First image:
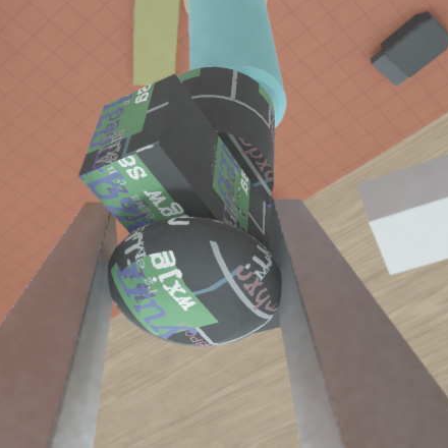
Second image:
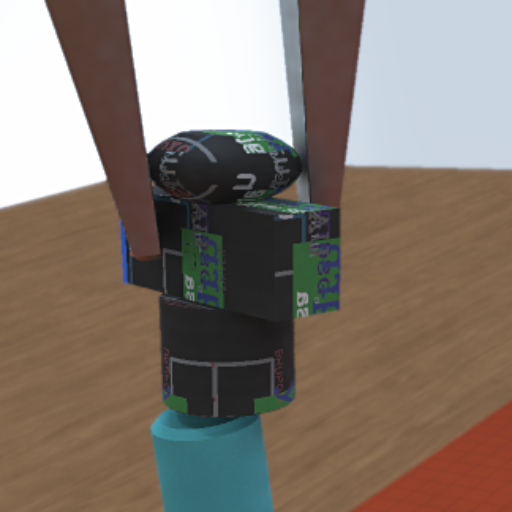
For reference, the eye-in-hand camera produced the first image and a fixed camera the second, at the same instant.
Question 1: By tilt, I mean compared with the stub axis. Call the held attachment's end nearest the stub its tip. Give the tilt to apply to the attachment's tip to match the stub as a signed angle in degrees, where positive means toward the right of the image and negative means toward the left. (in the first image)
-7°
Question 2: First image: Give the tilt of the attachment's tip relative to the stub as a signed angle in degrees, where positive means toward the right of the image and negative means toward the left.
+7°
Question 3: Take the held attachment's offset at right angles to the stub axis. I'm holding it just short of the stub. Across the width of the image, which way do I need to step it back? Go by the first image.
To the right.
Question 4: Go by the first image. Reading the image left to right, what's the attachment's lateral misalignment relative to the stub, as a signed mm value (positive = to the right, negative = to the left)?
-6 mm
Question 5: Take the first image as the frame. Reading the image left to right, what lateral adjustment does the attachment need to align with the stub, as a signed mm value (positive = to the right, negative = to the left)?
+6 mm
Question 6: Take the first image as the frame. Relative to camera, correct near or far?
Far
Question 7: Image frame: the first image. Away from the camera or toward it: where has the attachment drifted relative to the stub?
Toward it
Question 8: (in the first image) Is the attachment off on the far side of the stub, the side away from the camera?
No
